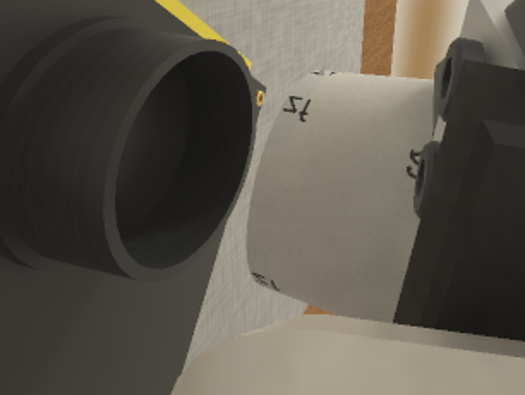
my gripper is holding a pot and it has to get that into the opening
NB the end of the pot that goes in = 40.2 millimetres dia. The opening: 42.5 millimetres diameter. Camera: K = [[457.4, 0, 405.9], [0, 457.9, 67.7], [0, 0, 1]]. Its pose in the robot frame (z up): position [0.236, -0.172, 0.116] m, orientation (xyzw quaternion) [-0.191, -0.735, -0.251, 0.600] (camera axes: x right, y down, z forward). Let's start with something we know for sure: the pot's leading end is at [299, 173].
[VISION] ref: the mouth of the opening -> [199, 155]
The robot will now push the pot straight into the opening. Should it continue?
Yes. It's lined up and straight, so guide it straight in.
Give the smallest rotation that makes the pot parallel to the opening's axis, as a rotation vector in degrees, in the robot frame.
[2, 0, 0]
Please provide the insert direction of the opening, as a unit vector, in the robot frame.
[0.00, 0.00, -1.00]
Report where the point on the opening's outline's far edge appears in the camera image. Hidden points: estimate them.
[246, 164]
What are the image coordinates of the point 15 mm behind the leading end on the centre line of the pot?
[374, 189]
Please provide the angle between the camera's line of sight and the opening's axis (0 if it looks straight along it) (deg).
59
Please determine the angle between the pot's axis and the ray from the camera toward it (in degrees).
72
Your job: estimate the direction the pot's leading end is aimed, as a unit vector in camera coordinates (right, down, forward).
[-0.97, -0.17, 0.14]
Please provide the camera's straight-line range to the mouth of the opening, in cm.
10.2 cm
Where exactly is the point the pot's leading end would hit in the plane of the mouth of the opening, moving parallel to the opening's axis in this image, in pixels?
[199, 154]
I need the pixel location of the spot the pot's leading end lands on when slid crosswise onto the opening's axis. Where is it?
[299, 174]
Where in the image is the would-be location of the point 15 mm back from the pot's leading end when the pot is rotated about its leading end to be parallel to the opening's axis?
[375, 187]
